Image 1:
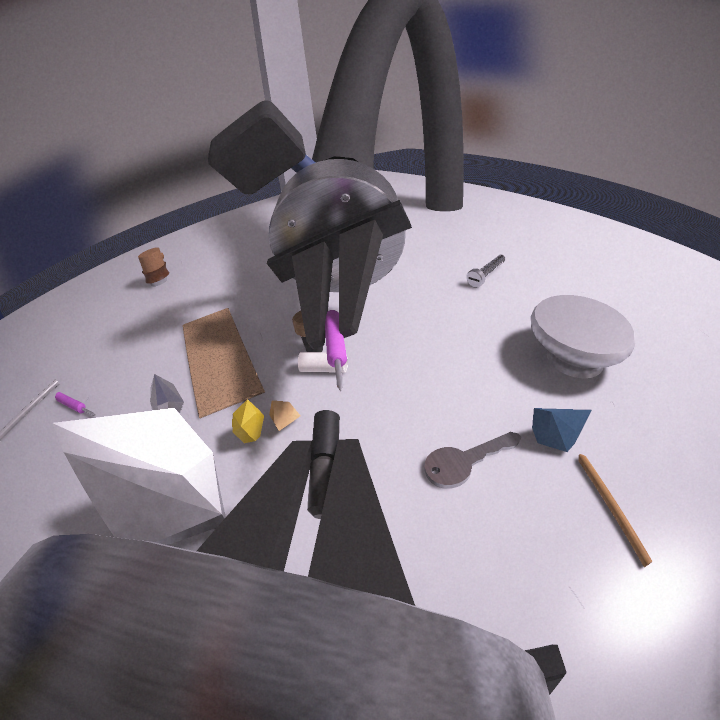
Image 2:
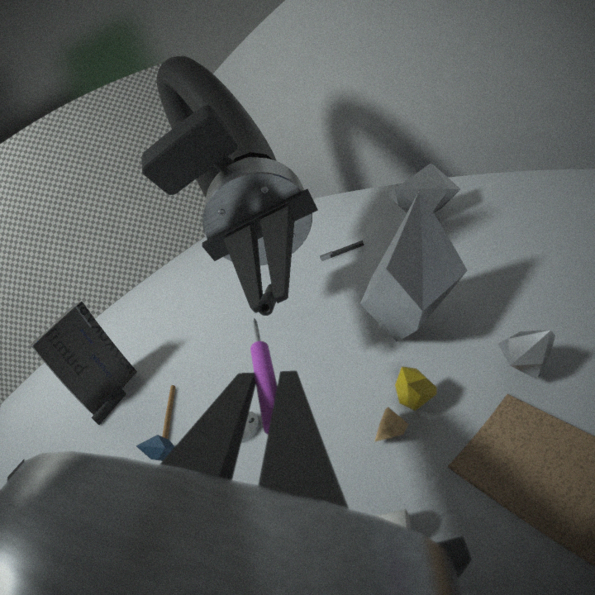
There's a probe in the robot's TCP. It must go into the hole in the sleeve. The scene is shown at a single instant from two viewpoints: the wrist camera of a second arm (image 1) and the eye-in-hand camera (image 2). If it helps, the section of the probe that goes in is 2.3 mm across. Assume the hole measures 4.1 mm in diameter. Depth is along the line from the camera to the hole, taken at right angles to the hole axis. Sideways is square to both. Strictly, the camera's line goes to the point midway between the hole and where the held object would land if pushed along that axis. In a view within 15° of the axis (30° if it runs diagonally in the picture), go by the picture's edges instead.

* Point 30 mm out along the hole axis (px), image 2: (254, 333)
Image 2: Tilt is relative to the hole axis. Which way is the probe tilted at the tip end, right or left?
Left
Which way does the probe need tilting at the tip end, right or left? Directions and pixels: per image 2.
Right
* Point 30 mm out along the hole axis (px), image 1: (331, 348)
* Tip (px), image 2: (254, 318)
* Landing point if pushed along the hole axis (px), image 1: (339, 416)
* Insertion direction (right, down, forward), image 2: [0.05, -0.31, 0.95]
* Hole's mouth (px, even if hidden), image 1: (327, 417)
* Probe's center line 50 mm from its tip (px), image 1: (333, 328)
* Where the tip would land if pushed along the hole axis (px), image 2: (257, 310)
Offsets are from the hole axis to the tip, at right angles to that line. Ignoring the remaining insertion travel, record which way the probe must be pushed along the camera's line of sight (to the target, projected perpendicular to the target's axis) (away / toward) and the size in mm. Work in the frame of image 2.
Toward, 3.1 mm
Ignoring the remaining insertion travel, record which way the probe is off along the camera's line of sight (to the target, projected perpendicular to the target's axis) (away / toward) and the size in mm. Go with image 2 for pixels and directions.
Away, 3.1 mm
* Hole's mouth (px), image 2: (265, 308)
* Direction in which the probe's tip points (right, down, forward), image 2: [-0.21, -0.51, 0.83]
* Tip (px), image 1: (340, 391)
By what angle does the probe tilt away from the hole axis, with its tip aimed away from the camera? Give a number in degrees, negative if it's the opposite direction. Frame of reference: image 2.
-5.5
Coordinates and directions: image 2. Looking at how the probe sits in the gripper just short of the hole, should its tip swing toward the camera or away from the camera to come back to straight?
Its tip should swing 5.5° away from the camera.
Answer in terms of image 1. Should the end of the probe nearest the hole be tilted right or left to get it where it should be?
left
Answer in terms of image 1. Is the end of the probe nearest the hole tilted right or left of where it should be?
right
